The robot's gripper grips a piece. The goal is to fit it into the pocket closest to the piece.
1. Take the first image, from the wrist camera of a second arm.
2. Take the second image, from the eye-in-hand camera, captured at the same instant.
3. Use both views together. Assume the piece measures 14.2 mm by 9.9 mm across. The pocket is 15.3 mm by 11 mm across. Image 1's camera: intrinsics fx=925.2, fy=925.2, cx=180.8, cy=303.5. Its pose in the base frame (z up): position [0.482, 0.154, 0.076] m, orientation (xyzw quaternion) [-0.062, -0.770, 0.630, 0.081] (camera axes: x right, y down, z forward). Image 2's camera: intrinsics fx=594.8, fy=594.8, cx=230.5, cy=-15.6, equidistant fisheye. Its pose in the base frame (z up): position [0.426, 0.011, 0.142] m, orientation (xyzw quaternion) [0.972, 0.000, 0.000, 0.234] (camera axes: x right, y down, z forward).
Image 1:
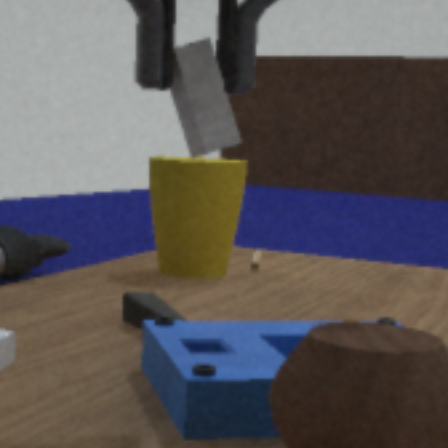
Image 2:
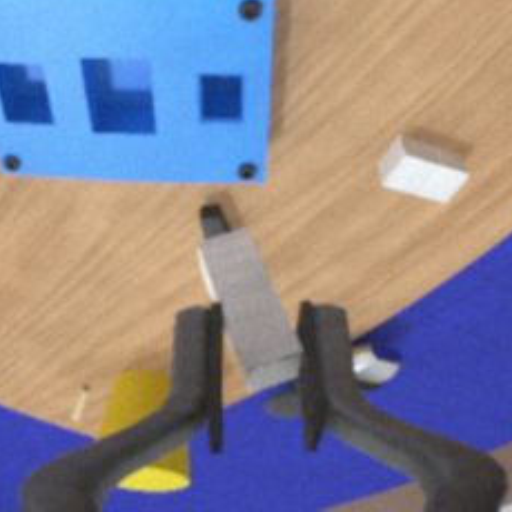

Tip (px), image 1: (216, 151)
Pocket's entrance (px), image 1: (207, 345)
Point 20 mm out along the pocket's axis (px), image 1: (210, 274)
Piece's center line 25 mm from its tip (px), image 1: (187, 57)
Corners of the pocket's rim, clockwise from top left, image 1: (182, 339), (219, 339), (233, 352), (193, 352)
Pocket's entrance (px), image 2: (221, 99)
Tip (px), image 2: (223, 252)
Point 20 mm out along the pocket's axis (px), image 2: (220, 150)
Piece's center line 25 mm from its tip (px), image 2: (270, 362)
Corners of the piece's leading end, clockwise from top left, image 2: (195, 242), (245, 226), (248, 261), (203, 275)
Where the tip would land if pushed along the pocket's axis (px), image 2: (225, 90)
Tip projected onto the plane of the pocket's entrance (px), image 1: (205, 348)
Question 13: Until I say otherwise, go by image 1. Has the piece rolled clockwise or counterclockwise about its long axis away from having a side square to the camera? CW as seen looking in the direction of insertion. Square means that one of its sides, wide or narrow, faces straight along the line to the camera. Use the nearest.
Counterclockwise
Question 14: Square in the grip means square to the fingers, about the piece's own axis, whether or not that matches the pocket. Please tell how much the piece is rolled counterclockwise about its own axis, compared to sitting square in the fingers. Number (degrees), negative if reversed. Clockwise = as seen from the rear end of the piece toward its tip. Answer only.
4
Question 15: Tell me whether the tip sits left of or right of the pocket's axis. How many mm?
Left, 0.3 mm
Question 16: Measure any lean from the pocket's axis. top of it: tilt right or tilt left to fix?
right
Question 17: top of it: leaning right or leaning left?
left
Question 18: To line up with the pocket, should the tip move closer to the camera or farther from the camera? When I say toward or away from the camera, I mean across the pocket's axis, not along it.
Farther
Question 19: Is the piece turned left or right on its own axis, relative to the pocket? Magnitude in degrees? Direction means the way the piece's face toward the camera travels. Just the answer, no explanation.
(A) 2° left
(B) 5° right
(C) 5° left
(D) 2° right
B
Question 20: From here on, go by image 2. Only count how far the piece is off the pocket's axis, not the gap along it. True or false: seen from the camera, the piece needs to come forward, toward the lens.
False
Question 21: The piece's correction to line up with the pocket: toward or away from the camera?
Away
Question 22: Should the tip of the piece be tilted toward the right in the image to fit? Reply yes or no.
yes
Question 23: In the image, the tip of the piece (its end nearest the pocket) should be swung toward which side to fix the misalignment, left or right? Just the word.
right
